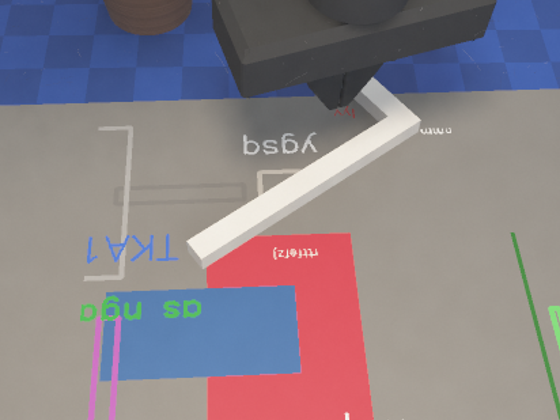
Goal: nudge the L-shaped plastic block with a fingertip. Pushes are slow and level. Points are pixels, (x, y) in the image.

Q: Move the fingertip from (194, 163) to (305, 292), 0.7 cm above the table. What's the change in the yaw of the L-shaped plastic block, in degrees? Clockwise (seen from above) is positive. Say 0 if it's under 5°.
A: -34
